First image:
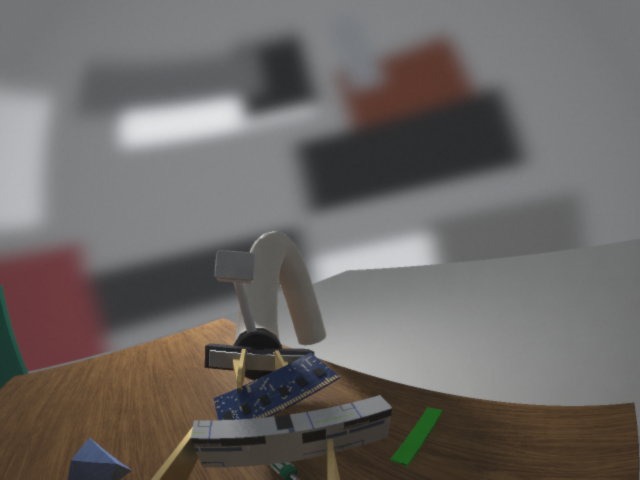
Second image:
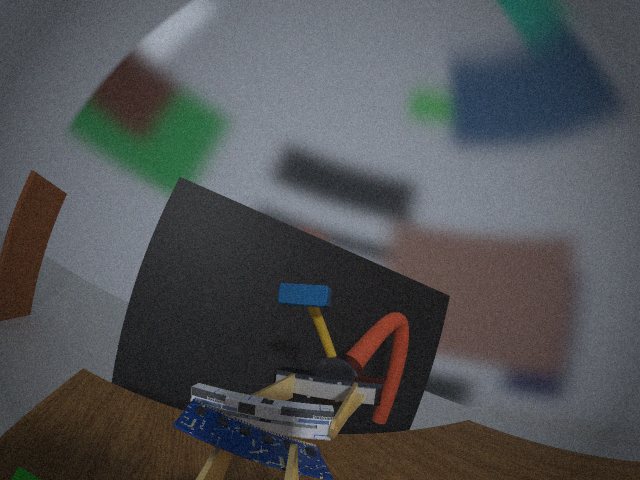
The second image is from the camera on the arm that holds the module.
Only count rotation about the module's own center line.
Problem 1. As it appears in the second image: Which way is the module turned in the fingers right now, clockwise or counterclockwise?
Clockwise
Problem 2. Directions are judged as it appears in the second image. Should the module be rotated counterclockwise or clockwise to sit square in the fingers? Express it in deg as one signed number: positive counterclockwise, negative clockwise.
25
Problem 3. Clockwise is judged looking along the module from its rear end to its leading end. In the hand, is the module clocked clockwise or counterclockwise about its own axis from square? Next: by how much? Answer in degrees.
25° clockwise
